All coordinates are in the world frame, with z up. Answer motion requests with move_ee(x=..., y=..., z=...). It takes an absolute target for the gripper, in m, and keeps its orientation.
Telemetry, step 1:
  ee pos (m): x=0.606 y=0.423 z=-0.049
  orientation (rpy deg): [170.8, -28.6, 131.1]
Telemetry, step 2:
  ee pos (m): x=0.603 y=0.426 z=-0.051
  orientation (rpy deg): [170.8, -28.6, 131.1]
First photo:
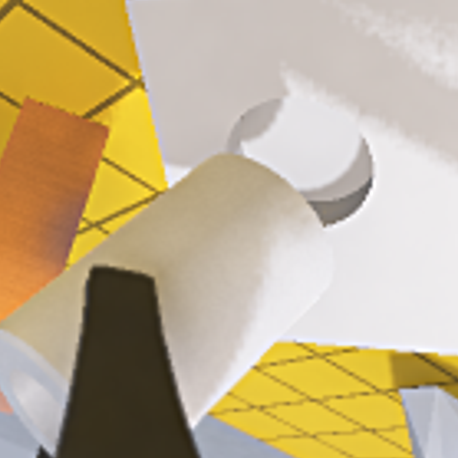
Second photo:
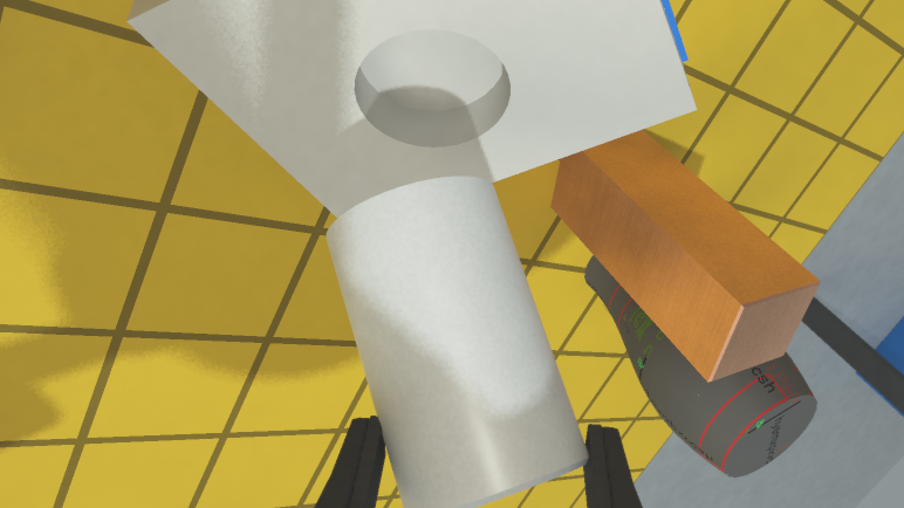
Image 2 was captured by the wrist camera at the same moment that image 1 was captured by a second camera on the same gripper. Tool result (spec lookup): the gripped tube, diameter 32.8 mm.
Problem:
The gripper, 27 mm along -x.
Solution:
move_ee(x=0.576, y=0.426, z=-0.051)

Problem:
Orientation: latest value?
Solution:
[170.8, -28.6, 131.1]

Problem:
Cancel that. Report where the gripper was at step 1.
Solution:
x=0.606 y=0.423 z=-0.049
